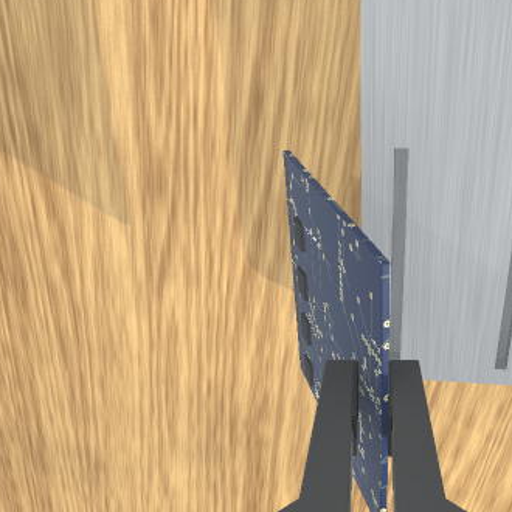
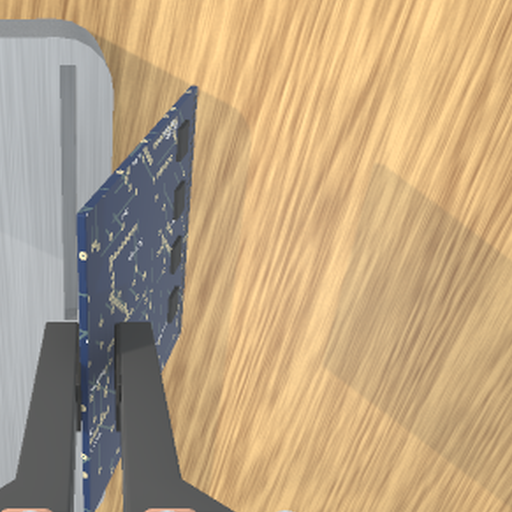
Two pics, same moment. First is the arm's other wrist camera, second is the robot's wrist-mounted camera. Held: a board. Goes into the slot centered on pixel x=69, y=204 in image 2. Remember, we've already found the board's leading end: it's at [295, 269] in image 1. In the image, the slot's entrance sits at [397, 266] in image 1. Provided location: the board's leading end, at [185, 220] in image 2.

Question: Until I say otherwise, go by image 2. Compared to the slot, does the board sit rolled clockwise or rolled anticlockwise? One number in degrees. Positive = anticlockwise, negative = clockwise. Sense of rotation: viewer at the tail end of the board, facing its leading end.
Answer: 1

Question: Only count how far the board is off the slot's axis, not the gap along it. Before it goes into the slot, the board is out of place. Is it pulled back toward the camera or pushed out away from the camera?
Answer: Pushed out

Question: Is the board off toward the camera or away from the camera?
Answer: away from the camera
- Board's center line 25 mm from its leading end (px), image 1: [321, 312]
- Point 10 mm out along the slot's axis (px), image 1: [395, 284]
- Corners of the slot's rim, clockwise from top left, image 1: [394, 147], [408, 148], [400, 363], [388, 362]
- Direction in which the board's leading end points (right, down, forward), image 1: [-0.36, -0.50, 0.79]
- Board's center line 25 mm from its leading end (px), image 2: [156, 269]
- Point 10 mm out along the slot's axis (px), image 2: [71, 222]
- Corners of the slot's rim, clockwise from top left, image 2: [59, 64], [76, 64], [77, 319], [64, 320]
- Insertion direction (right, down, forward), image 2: [-0.09, -0.51, 0.86]
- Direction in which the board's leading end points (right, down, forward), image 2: [0.36, -0.50, 0.79]
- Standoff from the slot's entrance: 7 mm
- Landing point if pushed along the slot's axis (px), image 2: [180, 207]
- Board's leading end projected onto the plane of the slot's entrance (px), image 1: [300, 256]

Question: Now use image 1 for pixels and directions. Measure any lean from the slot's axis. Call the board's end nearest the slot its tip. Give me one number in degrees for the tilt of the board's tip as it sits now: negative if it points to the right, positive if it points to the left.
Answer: +25°
